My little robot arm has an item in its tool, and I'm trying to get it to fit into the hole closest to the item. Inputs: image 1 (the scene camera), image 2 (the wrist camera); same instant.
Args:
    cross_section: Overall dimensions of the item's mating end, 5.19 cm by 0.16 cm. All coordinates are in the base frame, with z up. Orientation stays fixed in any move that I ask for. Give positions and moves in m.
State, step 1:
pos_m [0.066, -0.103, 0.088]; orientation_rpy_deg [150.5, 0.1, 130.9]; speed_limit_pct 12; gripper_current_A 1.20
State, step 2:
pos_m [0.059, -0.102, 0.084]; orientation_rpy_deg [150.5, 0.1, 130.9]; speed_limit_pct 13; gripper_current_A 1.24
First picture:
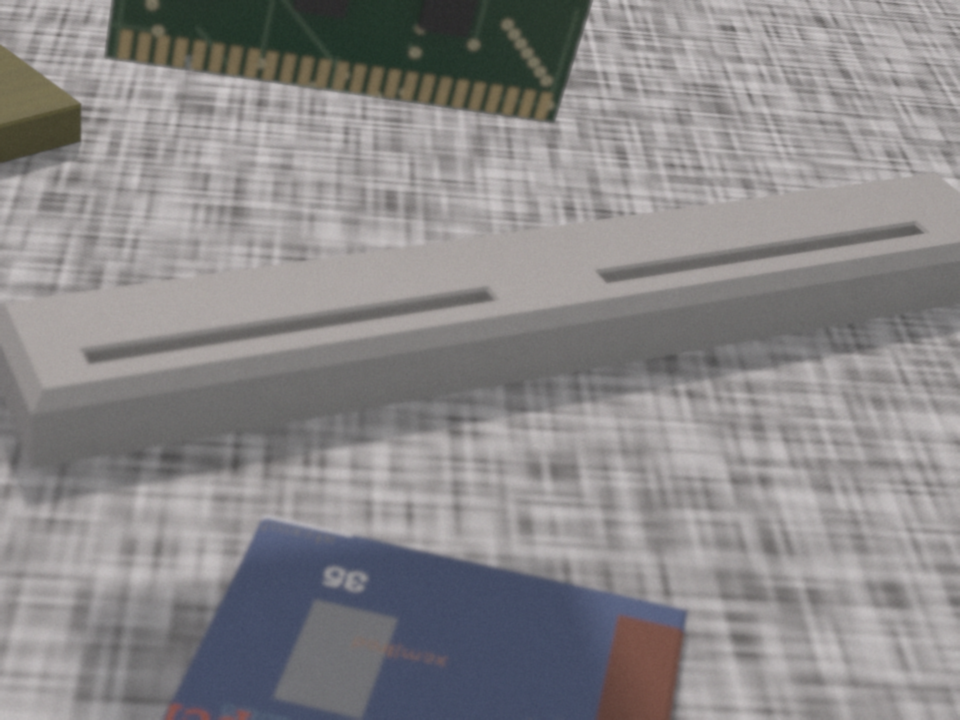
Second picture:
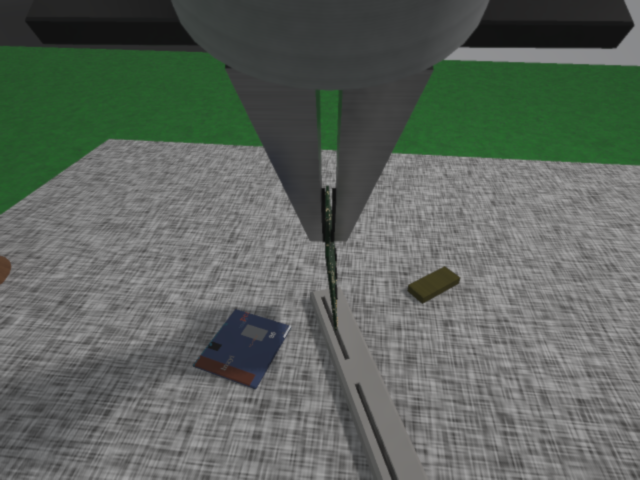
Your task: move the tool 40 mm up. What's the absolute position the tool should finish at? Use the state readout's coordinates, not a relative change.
[0.059, -0.102, 0.124]
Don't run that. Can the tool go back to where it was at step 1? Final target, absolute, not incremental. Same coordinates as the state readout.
[0.066, -0.103, 0.088]
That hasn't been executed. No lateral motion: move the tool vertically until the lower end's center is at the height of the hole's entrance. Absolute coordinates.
[0.059, -0.102, 0.052]
